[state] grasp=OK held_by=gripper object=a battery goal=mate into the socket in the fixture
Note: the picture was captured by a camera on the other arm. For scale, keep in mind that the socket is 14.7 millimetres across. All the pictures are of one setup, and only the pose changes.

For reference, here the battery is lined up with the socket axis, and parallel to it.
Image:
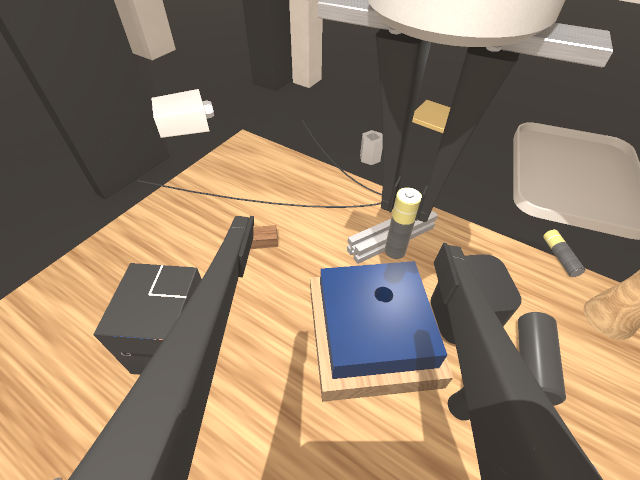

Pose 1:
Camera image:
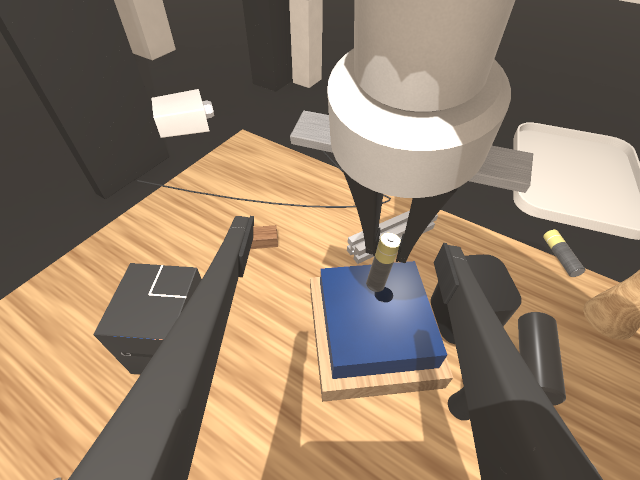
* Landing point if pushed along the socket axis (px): (374, 290)

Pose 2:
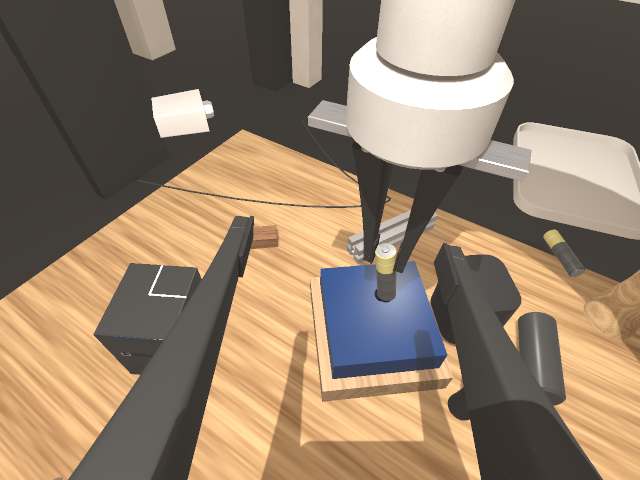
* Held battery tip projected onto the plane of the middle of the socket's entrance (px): (386, 295)

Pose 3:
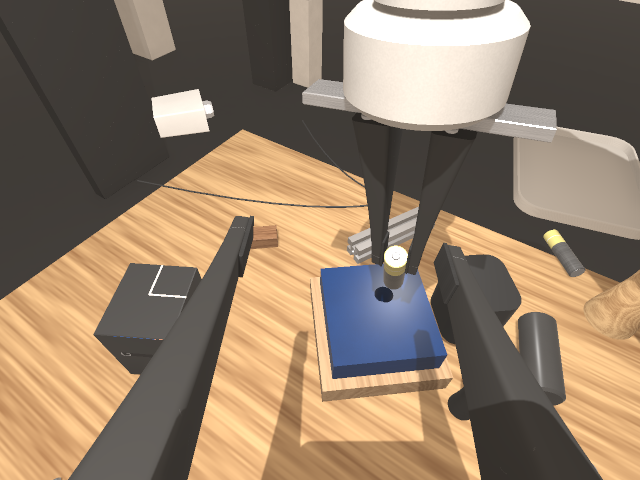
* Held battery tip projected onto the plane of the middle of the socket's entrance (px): (388, 298)

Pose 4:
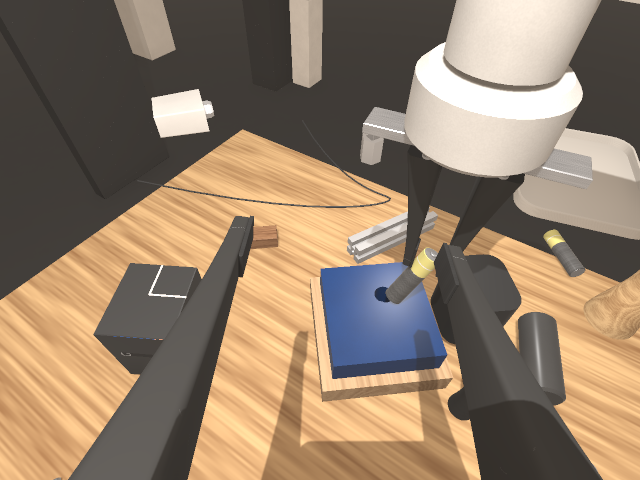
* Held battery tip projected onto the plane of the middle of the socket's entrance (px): (392, 298)

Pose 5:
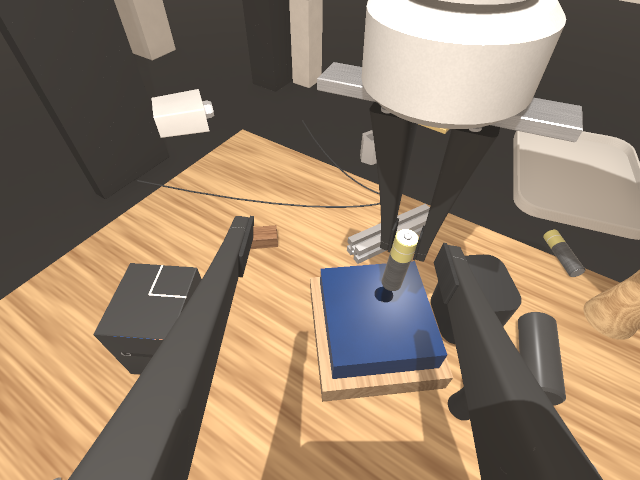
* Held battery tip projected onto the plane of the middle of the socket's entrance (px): (385, 303)

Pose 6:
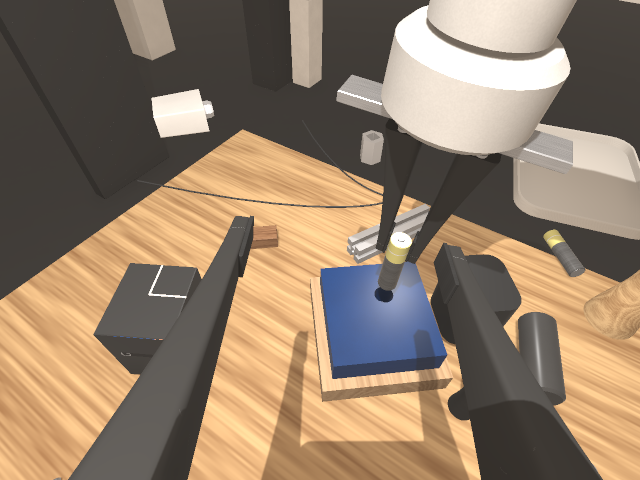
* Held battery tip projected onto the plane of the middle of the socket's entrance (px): (384, 292)

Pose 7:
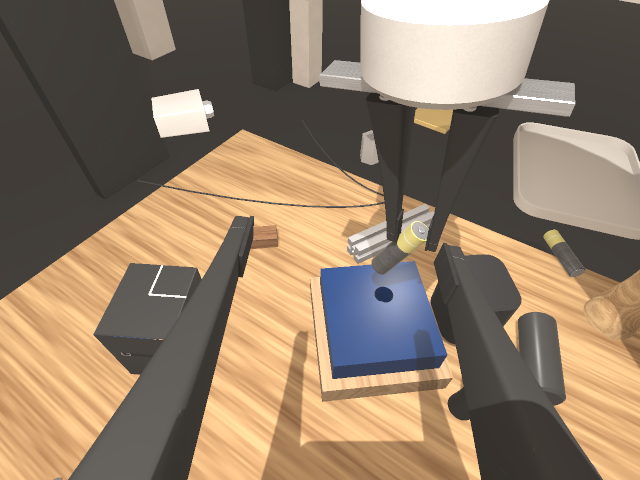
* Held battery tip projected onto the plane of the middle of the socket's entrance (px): (374, 289)
